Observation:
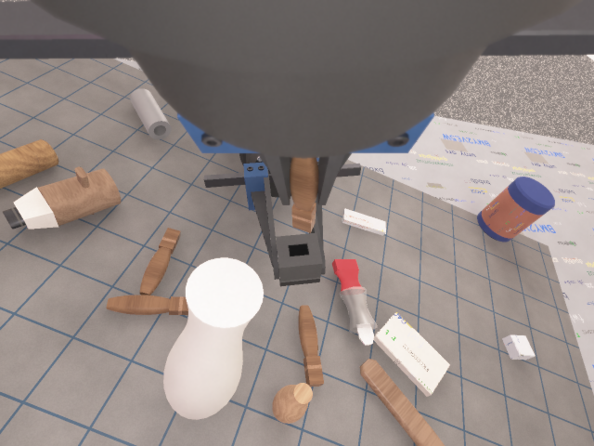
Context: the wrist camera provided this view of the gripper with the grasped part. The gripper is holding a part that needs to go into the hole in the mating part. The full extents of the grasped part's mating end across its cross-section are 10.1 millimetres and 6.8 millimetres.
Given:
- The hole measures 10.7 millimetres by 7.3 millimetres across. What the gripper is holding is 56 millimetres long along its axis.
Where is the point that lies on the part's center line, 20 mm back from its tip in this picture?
(304, 203)
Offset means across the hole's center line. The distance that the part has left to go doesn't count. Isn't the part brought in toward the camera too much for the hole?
No
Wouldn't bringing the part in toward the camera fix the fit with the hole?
Yes
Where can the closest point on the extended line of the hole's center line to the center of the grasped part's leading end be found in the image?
(299, 231)
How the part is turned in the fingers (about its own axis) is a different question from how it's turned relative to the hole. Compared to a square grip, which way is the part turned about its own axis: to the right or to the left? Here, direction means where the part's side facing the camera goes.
Left
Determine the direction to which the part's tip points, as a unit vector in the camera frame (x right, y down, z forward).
[0.02, 0.54, 0.84]
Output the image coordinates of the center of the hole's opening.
(298, 249)
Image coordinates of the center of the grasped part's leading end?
(303, 225)
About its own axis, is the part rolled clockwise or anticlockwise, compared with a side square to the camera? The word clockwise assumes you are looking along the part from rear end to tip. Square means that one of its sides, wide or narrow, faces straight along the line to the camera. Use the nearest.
Clockwise
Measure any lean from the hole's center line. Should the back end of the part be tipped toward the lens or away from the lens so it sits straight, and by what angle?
Away from the lens, 4°
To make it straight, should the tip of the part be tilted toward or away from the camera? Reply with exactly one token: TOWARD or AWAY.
TOWARD
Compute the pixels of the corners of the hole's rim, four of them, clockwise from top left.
(288, 245), (307, 243), (308, 254), (290, 256)
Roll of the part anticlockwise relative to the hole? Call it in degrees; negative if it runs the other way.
-29
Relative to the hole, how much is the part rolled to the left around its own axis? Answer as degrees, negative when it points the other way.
29
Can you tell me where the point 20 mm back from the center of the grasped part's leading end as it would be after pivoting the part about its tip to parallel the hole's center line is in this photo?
(305, 200)
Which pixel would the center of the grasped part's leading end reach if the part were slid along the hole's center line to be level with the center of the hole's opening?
(302, 244)
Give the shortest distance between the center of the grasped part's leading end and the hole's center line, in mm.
4.5
